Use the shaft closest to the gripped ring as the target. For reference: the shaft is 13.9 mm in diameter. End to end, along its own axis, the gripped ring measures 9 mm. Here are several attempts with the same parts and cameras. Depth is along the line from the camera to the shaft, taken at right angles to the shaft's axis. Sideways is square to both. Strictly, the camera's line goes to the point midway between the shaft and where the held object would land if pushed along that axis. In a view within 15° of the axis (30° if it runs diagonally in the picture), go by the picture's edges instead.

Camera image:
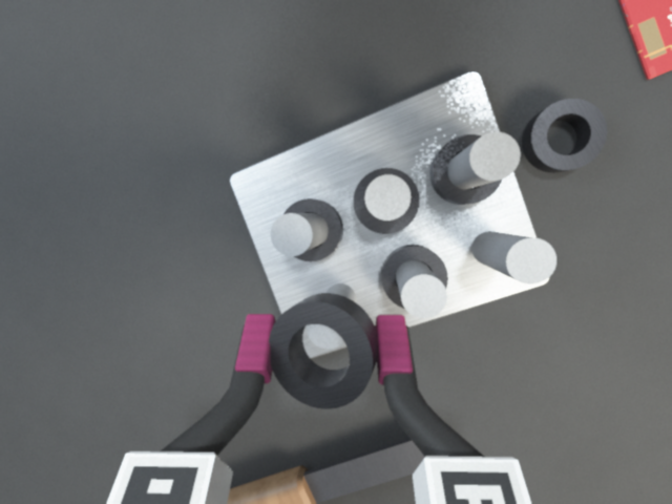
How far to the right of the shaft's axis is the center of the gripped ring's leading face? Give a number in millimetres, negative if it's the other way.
2
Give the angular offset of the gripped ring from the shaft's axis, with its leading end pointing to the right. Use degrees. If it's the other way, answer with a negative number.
8.4
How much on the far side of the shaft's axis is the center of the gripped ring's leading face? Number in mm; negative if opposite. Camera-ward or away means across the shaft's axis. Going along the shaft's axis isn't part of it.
-6
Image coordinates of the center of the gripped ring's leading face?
(330, 341)

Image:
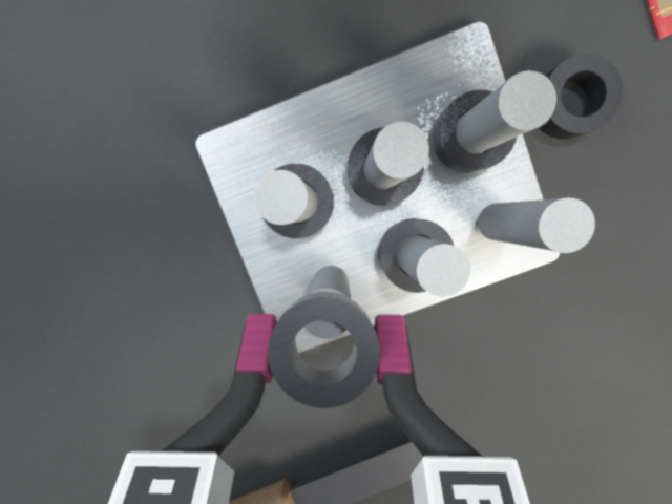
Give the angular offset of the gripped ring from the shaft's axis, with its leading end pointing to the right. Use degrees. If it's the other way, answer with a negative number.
-0.4
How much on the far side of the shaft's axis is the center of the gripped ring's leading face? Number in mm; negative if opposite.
6
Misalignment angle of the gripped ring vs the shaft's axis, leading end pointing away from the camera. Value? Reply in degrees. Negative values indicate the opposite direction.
5.3
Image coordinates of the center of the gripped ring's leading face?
(325, 341)

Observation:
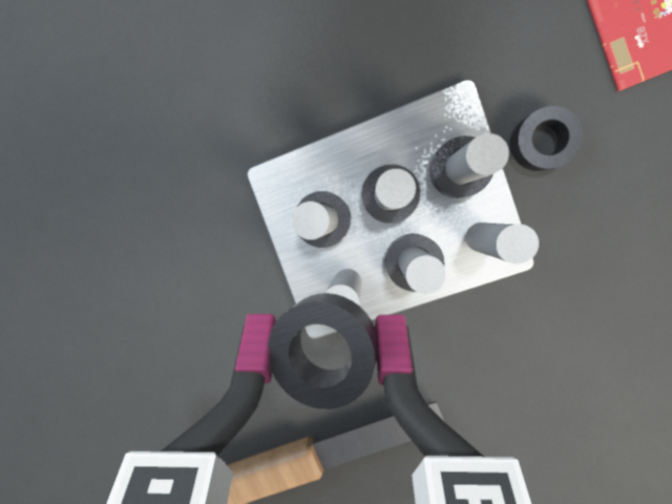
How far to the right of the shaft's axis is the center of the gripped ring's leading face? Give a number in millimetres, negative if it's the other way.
0
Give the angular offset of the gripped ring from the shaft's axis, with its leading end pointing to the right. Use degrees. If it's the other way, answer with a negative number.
6.0
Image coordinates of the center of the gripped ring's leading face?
(328, 341)

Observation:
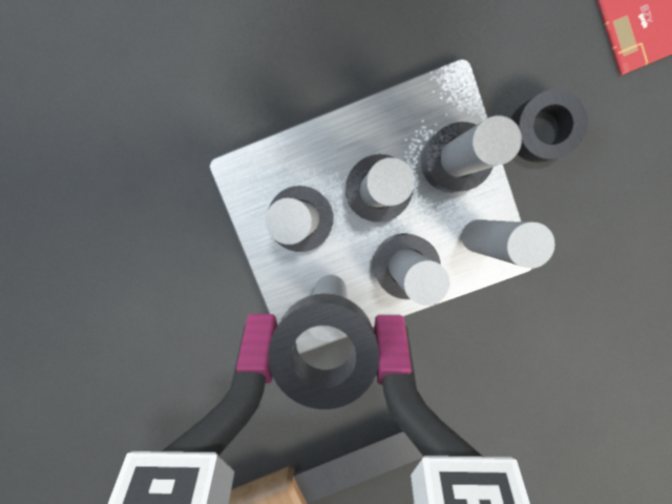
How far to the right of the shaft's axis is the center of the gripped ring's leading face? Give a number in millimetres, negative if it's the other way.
0
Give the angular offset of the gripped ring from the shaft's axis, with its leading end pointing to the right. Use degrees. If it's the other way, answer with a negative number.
0.0
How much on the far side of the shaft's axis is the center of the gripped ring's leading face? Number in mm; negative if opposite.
0
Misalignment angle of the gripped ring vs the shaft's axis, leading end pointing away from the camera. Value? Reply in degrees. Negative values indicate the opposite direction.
-0.1
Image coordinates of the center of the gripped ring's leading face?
(325, 341)

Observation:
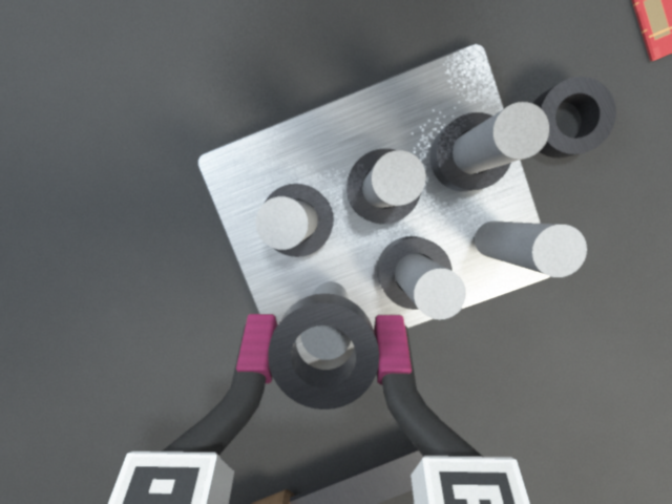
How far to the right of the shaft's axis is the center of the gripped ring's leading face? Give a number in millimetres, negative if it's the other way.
0
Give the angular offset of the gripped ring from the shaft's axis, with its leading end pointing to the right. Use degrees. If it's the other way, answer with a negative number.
0.0
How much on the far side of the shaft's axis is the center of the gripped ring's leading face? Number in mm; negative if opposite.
0
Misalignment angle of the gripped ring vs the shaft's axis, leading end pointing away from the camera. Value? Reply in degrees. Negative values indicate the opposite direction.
0.0
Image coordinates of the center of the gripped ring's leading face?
(325, 341)

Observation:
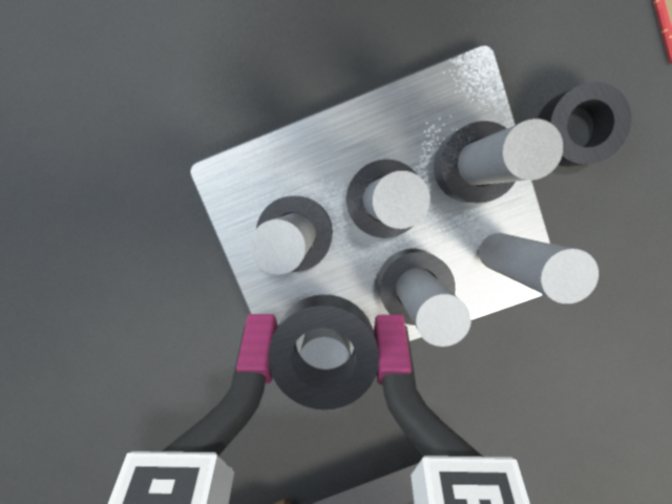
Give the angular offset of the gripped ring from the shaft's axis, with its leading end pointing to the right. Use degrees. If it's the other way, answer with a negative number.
0.0
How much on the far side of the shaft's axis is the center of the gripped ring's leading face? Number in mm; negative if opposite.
-6
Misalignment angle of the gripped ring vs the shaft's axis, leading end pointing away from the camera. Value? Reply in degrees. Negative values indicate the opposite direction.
0.0
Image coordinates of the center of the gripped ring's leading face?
(325, 342)

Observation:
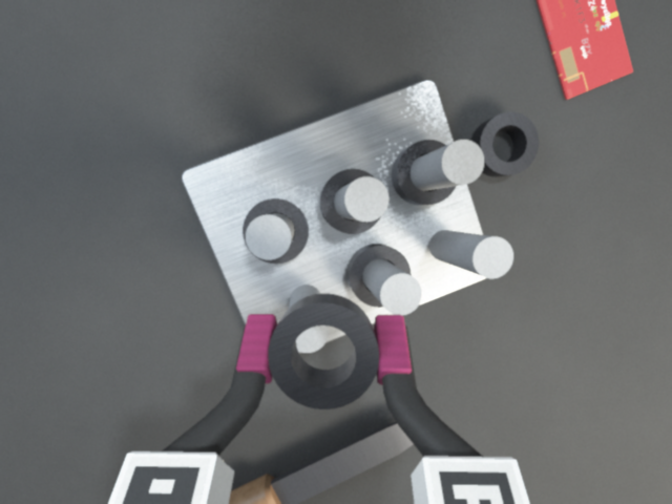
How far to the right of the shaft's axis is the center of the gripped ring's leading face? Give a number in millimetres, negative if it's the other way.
5
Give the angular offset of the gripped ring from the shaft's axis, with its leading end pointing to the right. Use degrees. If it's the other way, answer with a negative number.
6.3
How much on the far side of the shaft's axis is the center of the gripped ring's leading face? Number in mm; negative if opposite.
-5
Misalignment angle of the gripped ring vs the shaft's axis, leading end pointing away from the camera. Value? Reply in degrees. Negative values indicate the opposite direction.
1.0
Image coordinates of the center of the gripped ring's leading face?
(325, 341)

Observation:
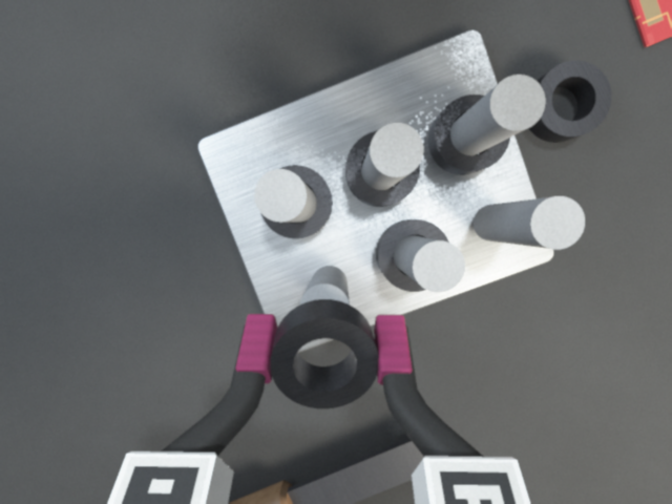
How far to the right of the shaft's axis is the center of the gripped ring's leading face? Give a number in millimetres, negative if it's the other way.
1
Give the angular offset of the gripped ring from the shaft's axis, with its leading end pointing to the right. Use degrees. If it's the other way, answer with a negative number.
-6.2
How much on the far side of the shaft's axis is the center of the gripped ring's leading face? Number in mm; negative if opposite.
8
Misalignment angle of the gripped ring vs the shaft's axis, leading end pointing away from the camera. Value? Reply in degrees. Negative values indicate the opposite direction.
-14.0
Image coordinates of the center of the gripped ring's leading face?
(324, 342)
